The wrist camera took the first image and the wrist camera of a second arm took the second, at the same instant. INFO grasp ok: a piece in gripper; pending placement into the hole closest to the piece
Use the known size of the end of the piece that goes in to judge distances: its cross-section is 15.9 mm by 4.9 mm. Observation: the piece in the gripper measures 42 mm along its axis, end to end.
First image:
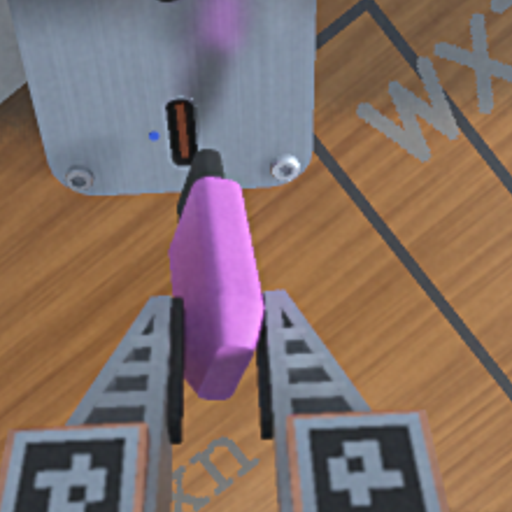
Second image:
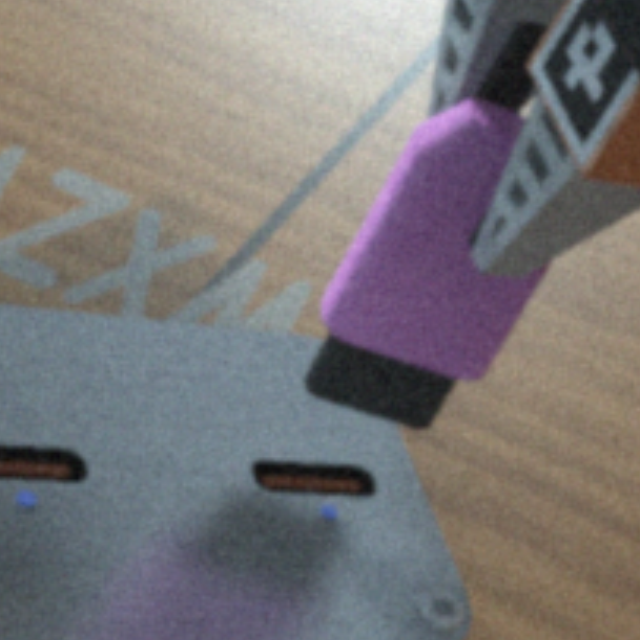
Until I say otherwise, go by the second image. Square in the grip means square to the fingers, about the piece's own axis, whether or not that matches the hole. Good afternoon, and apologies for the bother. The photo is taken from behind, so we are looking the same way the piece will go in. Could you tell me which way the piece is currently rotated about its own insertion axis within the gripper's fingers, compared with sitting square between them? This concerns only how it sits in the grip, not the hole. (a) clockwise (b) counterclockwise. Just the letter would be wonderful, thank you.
a
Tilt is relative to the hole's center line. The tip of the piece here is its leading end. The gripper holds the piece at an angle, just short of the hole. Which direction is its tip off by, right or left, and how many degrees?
Right, 3.1 degrees
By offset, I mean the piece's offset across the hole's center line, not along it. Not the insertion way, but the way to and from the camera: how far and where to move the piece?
3.9 mm closer to the camera
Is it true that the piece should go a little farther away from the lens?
No
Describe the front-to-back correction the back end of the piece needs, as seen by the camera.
Leaning toward the camera
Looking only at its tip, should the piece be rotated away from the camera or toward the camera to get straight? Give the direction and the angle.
Away from the camera, 4.6°
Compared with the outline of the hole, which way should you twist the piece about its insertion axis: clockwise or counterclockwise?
Twist it counterclockwise.
